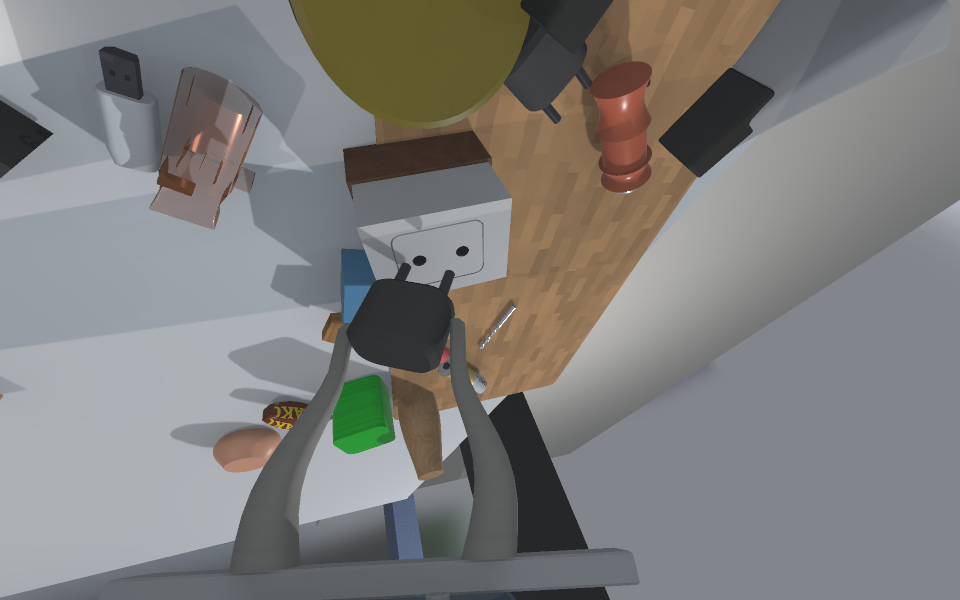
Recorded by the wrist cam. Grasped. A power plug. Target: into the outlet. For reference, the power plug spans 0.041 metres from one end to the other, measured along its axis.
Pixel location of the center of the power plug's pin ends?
(428, 269)
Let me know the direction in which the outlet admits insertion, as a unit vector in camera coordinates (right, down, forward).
[-0.30, -0.73, 0.61]
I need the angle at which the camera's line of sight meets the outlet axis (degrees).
43°
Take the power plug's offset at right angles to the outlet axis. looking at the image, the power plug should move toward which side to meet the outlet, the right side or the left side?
the right side
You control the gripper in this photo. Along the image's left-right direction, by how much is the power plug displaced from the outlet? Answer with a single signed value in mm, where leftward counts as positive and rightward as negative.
+6.9 mm
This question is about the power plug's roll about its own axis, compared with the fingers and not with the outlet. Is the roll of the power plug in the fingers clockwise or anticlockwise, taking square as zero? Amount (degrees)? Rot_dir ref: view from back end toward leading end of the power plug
Clockwise, 2°
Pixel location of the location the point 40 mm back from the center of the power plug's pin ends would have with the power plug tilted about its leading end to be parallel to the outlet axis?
(451, 347)
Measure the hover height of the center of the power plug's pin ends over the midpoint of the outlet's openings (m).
0.0057 m
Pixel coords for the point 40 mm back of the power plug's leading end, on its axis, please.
(392, 352)
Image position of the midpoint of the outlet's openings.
(441, 256)
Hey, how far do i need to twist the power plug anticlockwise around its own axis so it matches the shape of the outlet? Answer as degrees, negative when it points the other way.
1
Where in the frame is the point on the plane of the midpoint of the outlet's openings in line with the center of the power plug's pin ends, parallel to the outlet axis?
(425, 260)
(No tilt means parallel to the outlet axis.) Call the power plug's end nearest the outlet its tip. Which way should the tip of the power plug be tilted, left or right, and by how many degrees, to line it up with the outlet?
Left, 30 degrees
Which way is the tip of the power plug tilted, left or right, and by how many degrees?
Right, 30 degrees
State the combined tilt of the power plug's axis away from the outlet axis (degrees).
30°
